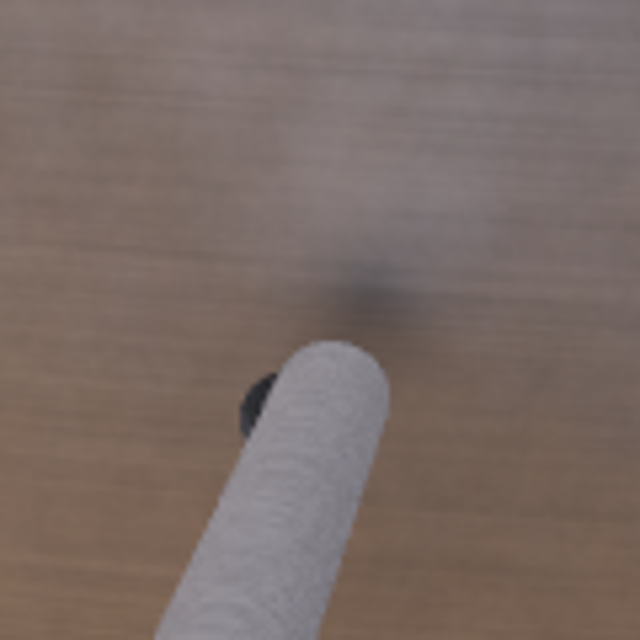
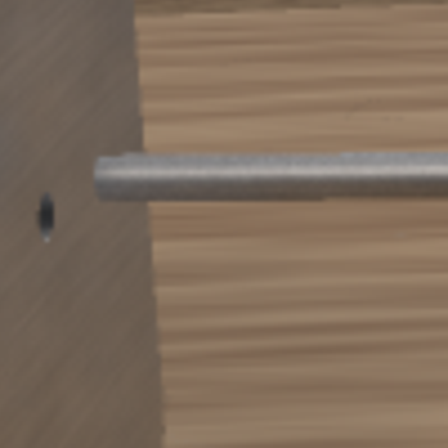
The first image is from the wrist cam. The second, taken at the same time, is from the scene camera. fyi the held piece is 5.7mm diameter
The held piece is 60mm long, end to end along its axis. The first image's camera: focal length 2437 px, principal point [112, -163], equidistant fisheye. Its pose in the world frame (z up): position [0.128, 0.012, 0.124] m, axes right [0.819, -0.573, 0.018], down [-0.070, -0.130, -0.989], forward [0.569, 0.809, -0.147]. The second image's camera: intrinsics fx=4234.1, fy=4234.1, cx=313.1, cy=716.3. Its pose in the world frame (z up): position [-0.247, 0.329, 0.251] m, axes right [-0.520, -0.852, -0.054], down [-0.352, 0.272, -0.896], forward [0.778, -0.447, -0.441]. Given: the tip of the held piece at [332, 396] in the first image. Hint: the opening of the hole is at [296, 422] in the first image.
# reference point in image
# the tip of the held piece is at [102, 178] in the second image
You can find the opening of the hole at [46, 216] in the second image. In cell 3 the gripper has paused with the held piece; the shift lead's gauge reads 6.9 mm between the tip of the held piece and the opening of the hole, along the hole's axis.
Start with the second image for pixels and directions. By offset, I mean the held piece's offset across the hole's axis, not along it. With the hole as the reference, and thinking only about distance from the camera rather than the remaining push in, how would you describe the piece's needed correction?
Closer to the camera
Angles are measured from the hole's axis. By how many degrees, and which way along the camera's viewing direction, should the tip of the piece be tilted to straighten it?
2° toward the camera
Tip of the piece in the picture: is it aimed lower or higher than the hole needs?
lower
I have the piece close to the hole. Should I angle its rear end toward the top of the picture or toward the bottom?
Bottom
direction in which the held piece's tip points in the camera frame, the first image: [0.21, -0.09, 0.97]
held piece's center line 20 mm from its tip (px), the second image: [255, 177]
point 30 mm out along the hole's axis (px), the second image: [277, 225]
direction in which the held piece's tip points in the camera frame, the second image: [-0.96, -0.03, 0.28]
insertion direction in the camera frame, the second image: [-0.97, -0.06, 0.25]
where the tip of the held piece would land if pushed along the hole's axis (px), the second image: [49, 177]
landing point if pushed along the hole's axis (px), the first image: [346, 349]
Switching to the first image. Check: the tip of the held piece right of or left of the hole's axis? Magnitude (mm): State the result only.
1.4 mm right
